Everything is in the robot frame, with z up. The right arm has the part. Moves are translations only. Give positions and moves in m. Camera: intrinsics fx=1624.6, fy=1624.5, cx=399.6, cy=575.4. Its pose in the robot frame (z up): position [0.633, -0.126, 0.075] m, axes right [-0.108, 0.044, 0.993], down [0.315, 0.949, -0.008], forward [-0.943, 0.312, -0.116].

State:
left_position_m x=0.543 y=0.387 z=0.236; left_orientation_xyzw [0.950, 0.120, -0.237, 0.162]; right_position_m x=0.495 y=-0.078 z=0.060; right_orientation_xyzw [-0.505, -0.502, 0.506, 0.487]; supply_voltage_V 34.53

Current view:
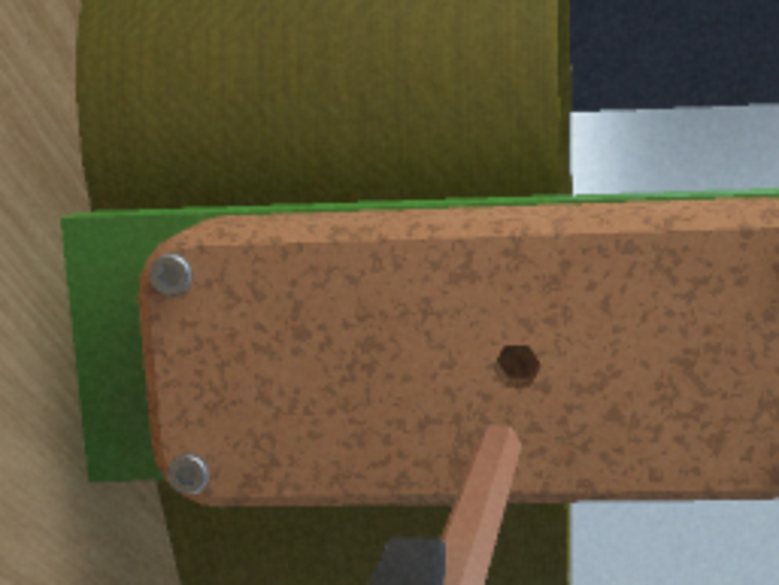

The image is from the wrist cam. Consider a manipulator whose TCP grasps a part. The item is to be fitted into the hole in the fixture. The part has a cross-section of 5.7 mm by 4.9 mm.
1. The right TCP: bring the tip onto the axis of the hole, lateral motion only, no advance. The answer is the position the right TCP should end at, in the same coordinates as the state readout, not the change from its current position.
x=0.495 y=-0.086 z=0.062

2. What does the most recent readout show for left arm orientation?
[0.950, 0.120, -0.237, 0.162]

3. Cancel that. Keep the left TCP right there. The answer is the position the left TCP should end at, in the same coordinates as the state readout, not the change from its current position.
x=0.543 y=0.387 z=0.236
